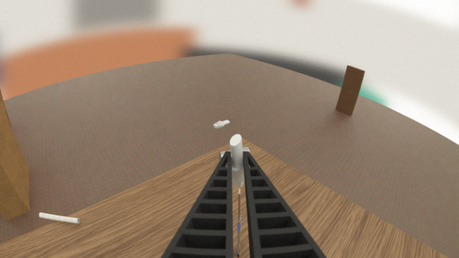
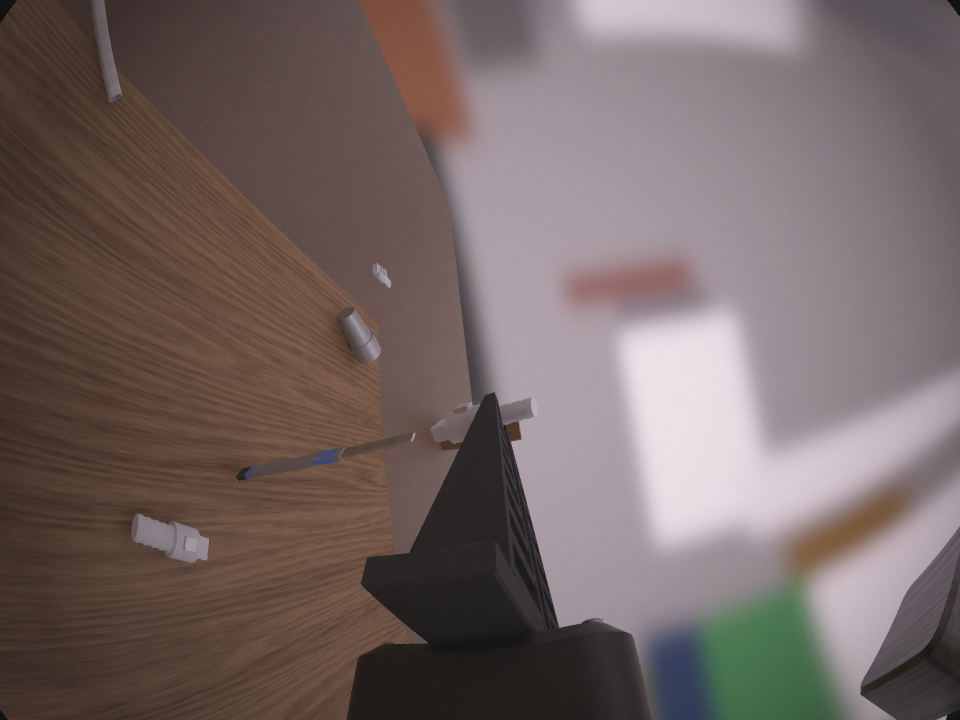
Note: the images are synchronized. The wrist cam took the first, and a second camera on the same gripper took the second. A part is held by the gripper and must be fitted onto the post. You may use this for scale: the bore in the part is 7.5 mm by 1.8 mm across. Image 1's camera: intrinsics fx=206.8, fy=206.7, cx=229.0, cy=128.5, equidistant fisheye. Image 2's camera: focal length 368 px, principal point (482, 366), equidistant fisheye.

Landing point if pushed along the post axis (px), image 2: (413, 437)
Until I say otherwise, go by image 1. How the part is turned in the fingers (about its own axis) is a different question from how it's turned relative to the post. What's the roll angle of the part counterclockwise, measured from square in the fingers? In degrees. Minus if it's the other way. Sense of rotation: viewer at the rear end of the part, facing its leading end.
-18.7
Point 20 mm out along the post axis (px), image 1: (239, 174)
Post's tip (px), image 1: (239, 191)
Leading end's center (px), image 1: (239, 181)
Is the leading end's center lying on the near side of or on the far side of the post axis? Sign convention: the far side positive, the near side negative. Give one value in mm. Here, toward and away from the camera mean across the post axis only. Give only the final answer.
0.0
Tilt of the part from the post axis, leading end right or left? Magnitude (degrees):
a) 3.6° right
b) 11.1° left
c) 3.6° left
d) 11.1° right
a
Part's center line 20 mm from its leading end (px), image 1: (238, 165)
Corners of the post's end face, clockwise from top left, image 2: (414, 431), (416, 434), (412, 442), (411, 440)
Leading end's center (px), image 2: (437, 431)
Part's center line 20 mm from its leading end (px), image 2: (476, 421)
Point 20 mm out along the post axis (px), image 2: (453, 427)
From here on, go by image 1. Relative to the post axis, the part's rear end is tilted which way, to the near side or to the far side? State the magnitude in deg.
Near side, 6.6°
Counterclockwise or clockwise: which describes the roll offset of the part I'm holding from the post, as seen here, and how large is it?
Clockwise, 14.2°.
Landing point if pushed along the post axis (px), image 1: (239, 191)
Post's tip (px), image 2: (413, 436)
